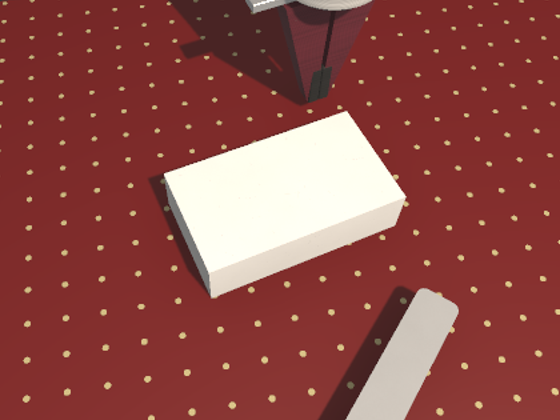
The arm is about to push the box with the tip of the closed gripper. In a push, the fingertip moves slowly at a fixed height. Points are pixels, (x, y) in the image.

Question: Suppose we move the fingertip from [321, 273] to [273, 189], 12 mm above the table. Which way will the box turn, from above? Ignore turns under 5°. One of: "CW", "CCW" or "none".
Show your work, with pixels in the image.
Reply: In the image, it goes mostly up.
The center of mass is at [282, 200]. Projected to the push's height, it's at [281, 204].
The push's line passes through the center of mass.
Pushing up, through the center of mass, slides it with almost no turn.
Answer: none
